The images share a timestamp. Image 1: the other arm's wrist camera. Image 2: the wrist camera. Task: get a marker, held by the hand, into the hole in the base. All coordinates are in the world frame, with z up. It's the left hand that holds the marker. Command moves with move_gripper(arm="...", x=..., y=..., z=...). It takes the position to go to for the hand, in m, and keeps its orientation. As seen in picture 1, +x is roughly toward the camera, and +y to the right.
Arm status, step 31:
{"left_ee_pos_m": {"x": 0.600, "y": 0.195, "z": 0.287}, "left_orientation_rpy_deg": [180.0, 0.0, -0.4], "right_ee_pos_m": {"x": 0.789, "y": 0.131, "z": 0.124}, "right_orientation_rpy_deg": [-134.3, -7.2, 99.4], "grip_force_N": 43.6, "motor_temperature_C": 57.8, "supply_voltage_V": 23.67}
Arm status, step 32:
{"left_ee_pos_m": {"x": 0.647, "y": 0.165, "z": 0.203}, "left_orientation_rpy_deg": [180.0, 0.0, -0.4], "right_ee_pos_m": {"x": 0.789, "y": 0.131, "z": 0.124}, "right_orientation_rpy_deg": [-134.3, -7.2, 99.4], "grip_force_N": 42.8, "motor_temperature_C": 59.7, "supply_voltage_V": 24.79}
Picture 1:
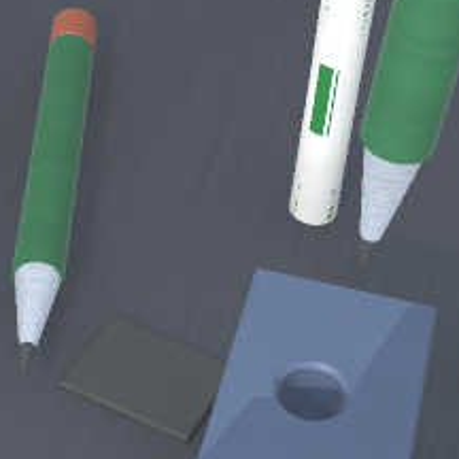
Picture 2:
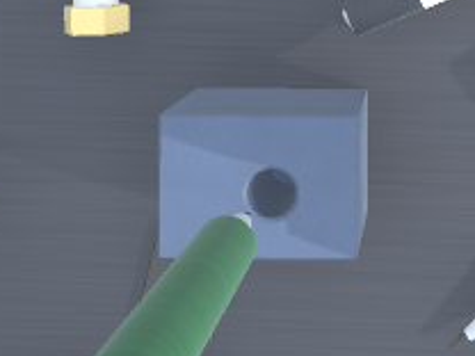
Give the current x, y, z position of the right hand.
{"x": 0.789, "y": 0.131, "z": 0.124}
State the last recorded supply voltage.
24.79 V
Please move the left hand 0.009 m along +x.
move_gripper(arm="left", x=0.656, y=0.165, z=0.203)
